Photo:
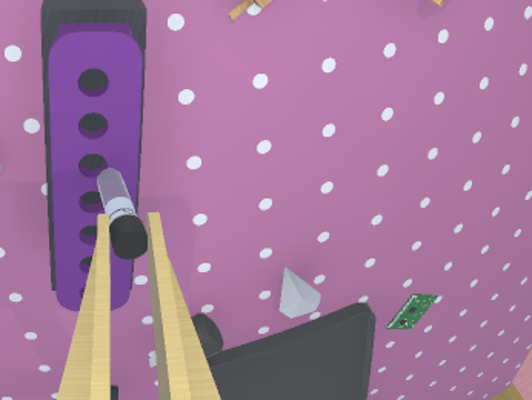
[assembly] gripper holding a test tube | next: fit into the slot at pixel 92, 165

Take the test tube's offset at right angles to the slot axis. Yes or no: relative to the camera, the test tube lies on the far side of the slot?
Yes
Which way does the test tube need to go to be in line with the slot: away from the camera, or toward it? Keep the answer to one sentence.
It needs to go toward the camera.
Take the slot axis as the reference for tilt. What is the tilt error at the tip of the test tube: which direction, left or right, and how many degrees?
Left, 7°
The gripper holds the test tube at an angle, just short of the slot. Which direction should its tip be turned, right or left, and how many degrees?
Right, 7 degrees
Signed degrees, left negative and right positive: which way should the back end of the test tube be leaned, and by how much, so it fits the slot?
-7°
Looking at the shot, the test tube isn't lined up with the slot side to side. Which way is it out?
Right
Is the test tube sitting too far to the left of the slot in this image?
No
